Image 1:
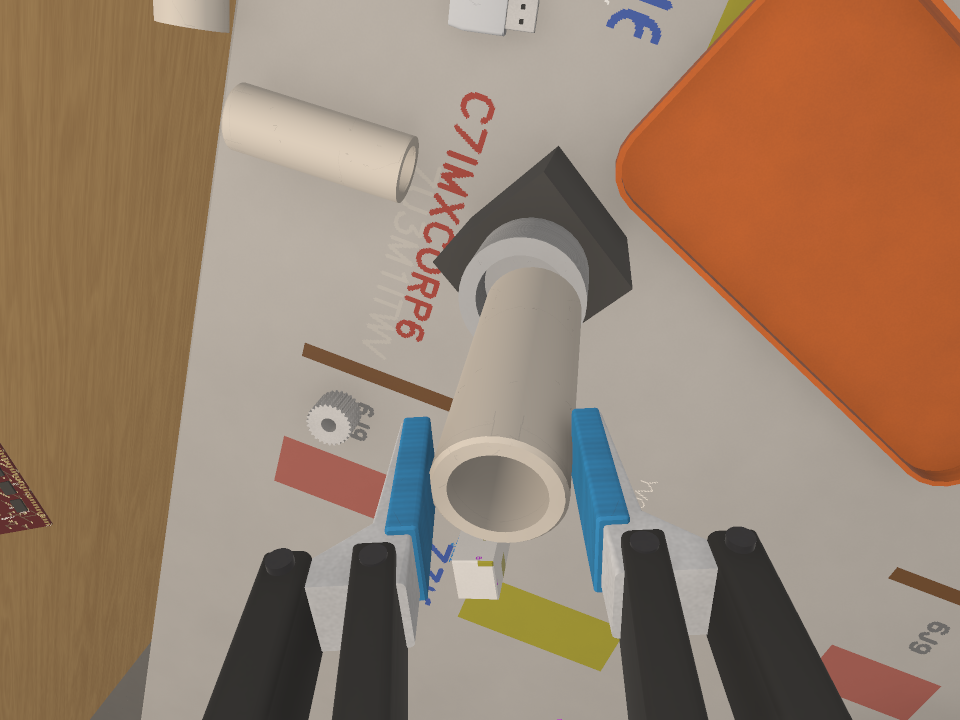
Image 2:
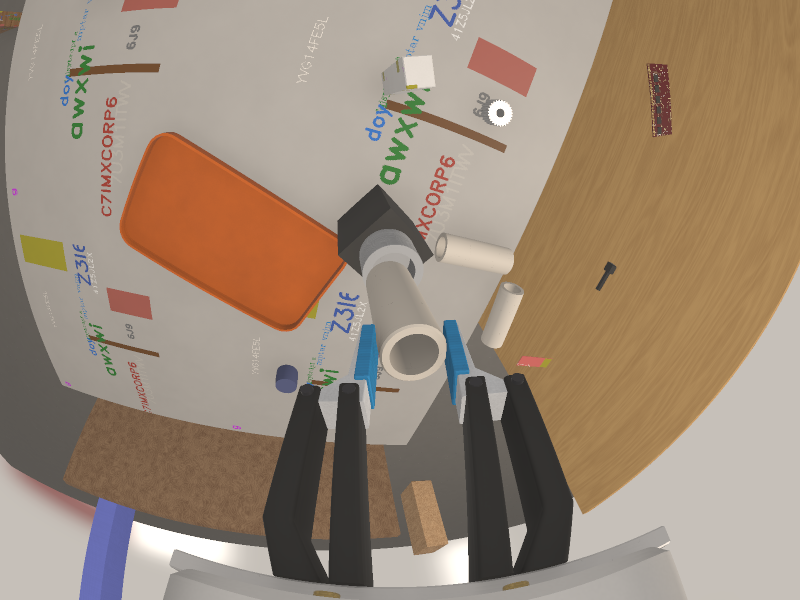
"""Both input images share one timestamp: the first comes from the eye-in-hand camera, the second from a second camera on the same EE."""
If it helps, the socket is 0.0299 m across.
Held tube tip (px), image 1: [532, 311]
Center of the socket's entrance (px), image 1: [521, 301]
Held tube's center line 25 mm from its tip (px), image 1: [524, 355]
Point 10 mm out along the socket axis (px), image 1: [517, 311]
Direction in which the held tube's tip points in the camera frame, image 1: [0.15, -0.54, 0.83]
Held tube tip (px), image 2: [388, 283]
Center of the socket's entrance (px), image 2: [393, 273]
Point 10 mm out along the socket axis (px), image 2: [395, 280]
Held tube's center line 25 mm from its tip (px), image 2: [394, 299]
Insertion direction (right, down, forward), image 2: [-0.18, -0.55, 0.82]
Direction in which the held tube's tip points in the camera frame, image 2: [-0.17, -0.43, 0.89]
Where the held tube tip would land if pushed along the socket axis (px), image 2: [386, 274]
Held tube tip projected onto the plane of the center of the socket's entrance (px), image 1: [536, 300]
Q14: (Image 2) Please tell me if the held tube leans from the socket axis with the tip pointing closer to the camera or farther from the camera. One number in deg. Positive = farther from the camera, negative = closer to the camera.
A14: +8
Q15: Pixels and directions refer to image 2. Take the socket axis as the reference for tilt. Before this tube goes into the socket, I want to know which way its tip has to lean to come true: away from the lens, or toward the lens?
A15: Toward the lens
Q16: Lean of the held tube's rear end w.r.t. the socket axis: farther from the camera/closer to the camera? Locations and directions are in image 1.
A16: Farther
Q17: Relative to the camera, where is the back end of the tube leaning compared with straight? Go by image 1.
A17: Away from the camera
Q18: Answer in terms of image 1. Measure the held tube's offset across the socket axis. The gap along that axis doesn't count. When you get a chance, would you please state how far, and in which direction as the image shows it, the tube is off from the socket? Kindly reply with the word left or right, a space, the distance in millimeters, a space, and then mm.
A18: right 4.3 mm
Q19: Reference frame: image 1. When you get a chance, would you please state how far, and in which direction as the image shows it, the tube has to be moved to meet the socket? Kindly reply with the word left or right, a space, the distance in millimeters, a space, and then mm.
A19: left 4.3 mm
